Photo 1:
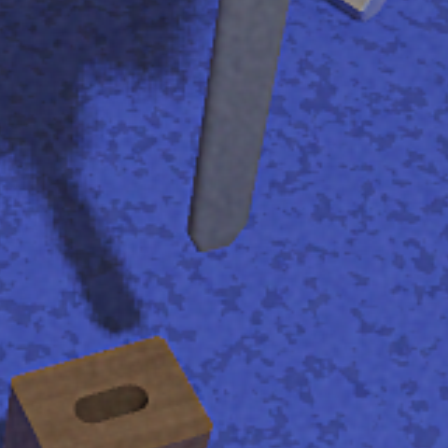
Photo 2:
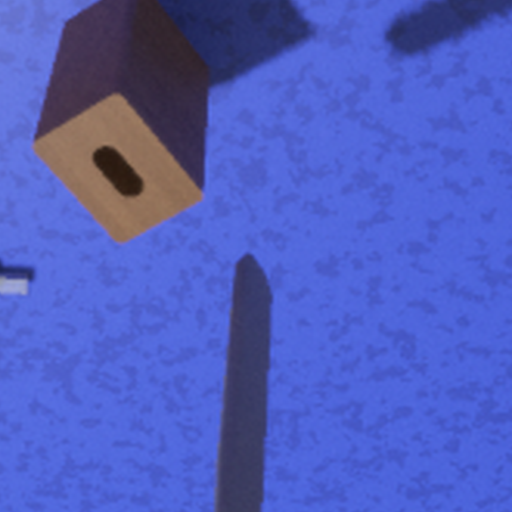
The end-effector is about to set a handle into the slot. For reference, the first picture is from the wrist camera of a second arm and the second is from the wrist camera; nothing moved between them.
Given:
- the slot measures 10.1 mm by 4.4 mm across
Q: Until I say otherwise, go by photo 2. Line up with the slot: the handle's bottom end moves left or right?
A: left
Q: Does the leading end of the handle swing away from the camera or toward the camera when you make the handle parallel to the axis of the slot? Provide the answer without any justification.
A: toward
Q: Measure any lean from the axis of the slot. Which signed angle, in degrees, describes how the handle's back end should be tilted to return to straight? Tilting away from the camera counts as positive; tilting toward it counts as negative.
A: +3°
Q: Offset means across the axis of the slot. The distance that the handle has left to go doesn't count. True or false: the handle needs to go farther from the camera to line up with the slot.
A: False
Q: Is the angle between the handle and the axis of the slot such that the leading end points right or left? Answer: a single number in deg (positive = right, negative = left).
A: 3
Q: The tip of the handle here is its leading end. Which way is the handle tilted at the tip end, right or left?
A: Right
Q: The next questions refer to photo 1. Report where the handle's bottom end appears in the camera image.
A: [214, 244]
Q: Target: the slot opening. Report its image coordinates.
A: [111, 403]
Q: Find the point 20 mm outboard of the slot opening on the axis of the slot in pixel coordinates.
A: [131, 304]
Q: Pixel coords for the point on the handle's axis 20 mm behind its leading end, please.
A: [231, 137]
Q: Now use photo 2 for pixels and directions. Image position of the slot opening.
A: [118, 172]
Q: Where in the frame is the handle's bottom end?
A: [254, 265]
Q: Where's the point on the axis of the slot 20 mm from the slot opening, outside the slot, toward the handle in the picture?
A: [106, 255]
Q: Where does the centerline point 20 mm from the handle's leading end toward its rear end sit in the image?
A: [248, 354]
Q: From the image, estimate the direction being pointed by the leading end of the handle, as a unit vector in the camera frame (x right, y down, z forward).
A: [0.07, -0.53, 0.84]
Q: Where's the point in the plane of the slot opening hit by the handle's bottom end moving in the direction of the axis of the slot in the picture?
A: [254, 220]
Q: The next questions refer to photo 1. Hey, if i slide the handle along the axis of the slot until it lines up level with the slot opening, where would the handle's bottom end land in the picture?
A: [200, 300]
